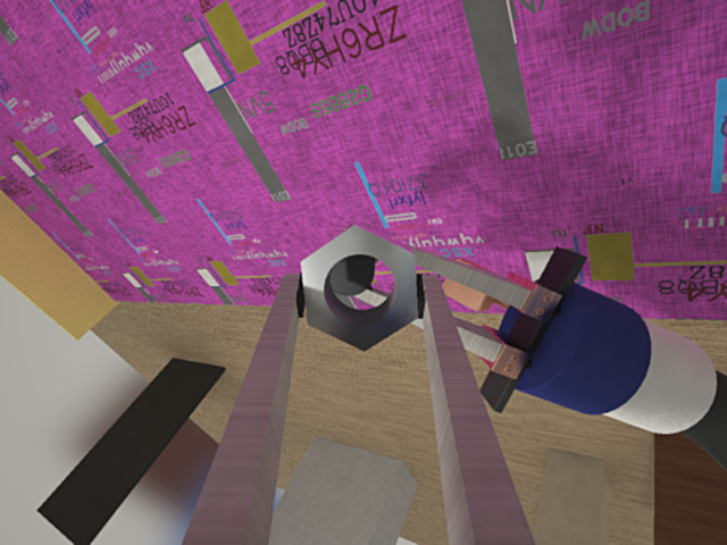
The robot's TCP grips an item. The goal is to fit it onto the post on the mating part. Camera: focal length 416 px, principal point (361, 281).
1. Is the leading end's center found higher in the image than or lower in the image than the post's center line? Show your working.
Leading end at (362, 278), post at (349, 271)
Gap along the axis ≈ 25.1 mm
Pushed straight on, it lands at (364, 268)
Its miss has a component of 3.2 px up in the image
Scale that way ≈ 2.2 px/mm
Offset = 3.2 / 2.2 = 1.5 mm
So: Higher
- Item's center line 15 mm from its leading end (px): (360, 286)
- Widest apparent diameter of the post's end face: 48 px
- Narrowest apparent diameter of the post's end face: 47 px
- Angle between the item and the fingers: 30 degrees
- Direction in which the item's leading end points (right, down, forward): [0.04, -0.20, 0.98]
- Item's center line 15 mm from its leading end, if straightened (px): (360, 286)
